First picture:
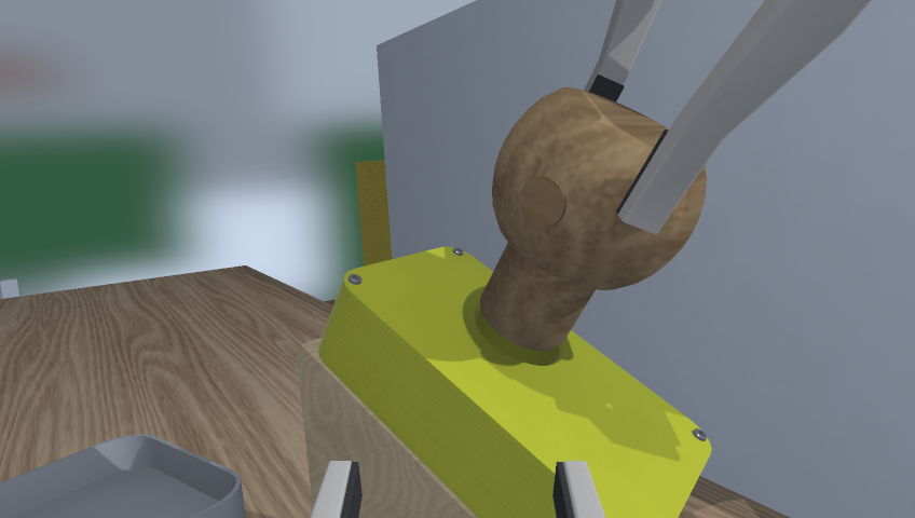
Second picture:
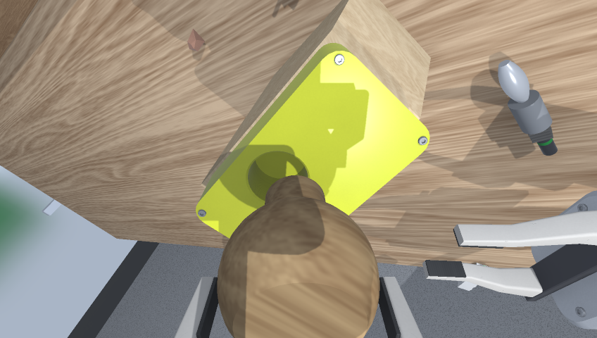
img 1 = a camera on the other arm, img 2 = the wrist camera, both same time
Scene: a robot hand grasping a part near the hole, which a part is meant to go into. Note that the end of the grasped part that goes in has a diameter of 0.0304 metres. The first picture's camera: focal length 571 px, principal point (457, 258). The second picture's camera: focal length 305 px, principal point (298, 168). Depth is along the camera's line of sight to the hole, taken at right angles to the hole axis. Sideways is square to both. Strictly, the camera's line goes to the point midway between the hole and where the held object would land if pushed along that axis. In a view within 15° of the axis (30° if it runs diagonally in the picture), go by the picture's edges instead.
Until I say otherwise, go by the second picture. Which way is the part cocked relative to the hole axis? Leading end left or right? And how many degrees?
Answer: Left, 2°
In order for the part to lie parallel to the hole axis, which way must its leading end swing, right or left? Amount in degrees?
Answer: Right, 2°
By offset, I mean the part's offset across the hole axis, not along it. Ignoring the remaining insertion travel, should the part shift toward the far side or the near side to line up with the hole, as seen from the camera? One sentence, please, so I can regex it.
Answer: It should shift toward the near side.
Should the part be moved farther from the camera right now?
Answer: No
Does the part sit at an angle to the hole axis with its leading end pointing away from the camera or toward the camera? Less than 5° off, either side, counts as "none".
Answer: none
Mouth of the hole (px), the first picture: (519, 331)
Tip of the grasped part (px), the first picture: (521, 319)
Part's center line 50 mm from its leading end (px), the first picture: (594, 187)
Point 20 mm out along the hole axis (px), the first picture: (544, 285)
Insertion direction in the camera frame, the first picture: [-0.37, 0.82, 0.44]
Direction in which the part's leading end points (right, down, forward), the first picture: [-0.37, 0.80, 0.47]
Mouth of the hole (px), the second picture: (277, 180)
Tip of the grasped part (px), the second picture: (295, 199)
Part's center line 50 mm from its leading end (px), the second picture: (298, 277)
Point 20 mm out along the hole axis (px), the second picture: (275, 201)
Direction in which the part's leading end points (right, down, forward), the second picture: [-0.03, -0.48, 0.87]
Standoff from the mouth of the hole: 10.3 mm
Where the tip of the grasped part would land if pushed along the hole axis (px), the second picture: (295, 188)
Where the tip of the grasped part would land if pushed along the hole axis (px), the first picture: (508, 343)
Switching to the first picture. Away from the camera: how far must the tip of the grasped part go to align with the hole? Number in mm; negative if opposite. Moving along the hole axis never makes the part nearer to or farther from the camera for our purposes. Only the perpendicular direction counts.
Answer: 10.6
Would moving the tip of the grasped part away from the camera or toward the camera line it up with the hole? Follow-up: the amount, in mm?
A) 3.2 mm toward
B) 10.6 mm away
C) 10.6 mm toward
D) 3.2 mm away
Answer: B
